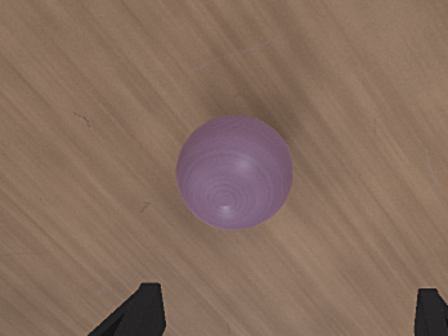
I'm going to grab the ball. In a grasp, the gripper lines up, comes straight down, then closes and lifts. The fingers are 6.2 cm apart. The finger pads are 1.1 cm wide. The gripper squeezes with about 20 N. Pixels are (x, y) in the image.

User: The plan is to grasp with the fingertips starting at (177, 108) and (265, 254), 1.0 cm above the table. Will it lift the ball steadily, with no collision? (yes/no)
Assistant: yes
